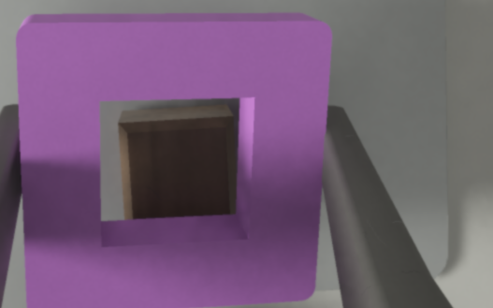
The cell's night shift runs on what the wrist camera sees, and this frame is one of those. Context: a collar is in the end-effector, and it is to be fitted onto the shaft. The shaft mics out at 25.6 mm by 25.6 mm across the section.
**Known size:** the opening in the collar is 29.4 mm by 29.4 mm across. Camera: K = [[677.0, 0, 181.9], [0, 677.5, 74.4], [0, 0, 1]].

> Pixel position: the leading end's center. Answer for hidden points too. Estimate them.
(169, 152)
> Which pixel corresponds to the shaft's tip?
(179, 178)
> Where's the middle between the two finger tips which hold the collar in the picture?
(173, 115)
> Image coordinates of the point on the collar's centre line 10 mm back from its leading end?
(176, 169)
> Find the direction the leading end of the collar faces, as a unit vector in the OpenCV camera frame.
[-0.15, -0.22, 0.96]
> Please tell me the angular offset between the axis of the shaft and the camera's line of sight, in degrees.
15.3
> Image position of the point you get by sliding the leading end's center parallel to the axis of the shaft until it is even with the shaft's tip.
(169, 145)
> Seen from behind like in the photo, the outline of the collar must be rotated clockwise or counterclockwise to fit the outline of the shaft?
counterclockwise
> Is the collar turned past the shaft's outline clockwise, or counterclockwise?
clockwise
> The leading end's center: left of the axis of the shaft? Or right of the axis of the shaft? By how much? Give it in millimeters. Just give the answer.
2 mm left
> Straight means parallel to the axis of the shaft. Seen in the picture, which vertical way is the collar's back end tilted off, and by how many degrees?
Down, 6.5°
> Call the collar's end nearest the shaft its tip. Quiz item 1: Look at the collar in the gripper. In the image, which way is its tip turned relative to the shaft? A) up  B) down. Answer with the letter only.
A
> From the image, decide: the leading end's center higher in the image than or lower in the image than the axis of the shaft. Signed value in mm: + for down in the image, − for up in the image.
-7
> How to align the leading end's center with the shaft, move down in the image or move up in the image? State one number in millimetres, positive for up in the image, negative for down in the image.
-7
